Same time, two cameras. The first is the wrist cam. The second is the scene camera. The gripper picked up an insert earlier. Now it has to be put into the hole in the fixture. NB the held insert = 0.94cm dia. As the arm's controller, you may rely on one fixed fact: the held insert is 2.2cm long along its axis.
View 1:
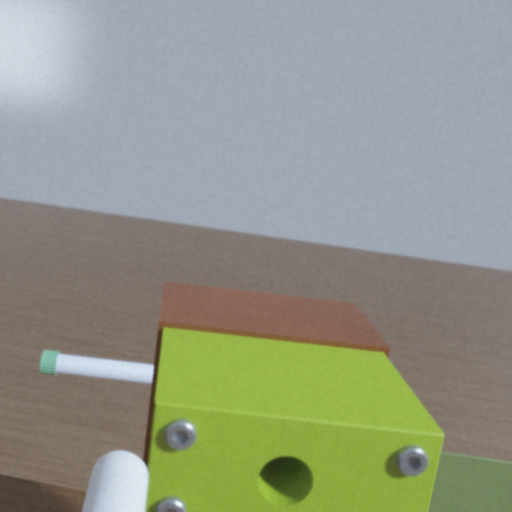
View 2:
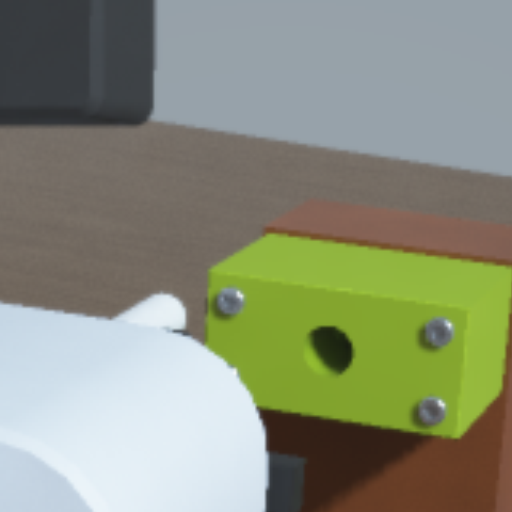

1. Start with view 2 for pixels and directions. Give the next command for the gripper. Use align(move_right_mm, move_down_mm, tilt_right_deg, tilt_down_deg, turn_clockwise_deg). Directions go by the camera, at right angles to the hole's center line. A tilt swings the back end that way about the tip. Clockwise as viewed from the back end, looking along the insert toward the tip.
align(30.3, 7.9, 0, 0, 0)
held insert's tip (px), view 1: (120, 476)
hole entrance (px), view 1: (285, 481)
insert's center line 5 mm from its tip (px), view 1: (116, 494)
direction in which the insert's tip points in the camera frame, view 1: [0.01, -0.20, 0.98]
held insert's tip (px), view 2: (163, 316)
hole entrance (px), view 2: (328, 351)
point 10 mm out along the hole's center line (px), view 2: (313, 363)
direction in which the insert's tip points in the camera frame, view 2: [0.31, -0.31, 0.90]
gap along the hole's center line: 13 mm
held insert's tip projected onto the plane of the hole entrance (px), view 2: (186, 302)
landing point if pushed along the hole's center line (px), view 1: (127, 435)

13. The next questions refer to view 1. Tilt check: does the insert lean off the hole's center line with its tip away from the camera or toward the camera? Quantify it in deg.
0°
